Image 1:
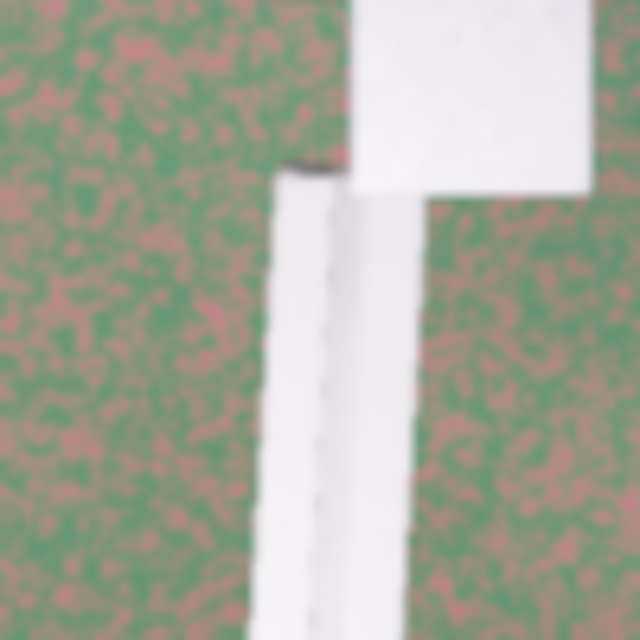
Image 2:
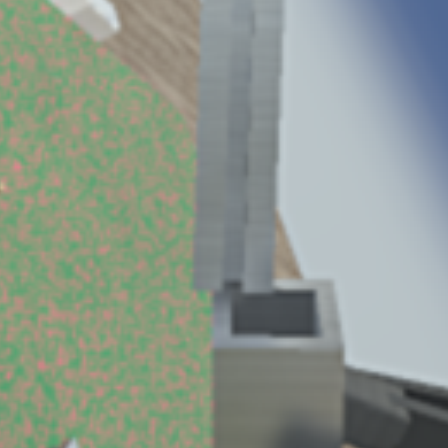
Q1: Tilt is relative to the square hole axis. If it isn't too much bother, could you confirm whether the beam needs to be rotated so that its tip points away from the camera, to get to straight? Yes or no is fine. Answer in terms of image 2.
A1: Yes
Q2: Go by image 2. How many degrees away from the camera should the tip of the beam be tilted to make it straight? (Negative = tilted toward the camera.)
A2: 3.1°
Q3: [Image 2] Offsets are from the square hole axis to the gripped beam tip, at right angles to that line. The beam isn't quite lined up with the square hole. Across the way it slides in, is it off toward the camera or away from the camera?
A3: away
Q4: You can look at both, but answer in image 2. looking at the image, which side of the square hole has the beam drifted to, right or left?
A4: left
